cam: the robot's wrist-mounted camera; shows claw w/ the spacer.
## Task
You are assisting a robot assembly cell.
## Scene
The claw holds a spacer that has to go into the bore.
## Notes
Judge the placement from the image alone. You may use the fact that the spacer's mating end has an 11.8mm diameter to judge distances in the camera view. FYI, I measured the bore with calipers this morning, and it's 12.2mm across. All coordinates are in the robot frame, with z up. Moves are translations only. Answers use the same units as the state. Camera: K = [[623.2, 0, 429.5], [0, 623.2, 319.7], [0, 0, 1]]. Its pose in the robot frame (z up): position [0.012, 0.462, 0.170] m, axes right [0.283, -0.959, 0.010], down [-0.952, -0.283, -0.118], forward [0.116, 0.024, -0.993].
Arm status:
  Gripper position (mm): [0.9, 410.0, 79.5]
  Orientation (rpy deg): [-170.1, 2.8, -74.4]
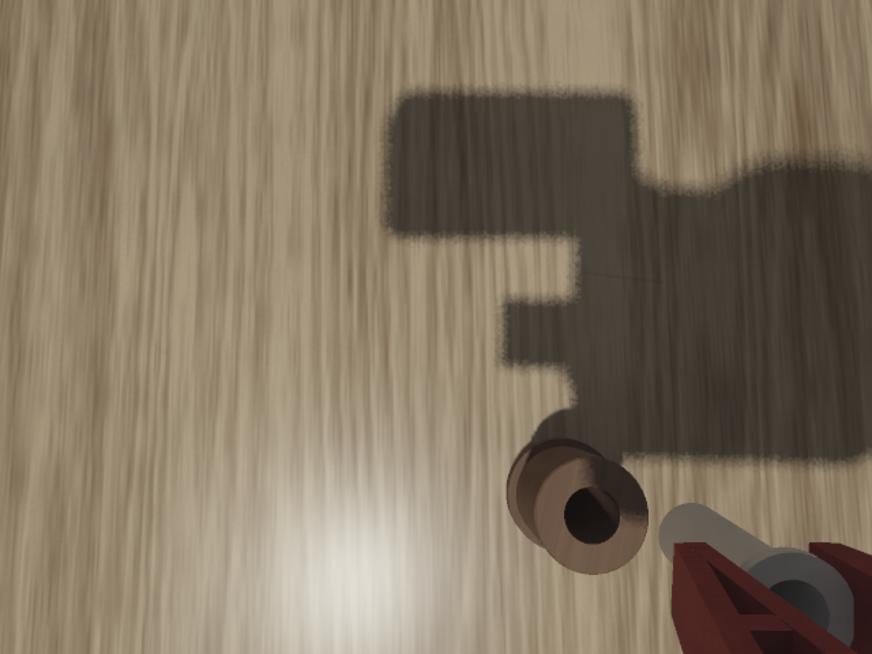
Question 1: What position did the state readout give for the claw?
[0.9, 410.0, 79.5]
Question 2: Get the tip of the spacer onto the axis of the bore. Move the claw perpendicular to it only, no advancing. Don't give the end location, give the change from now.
[-4.0, 10.5, 0.0]
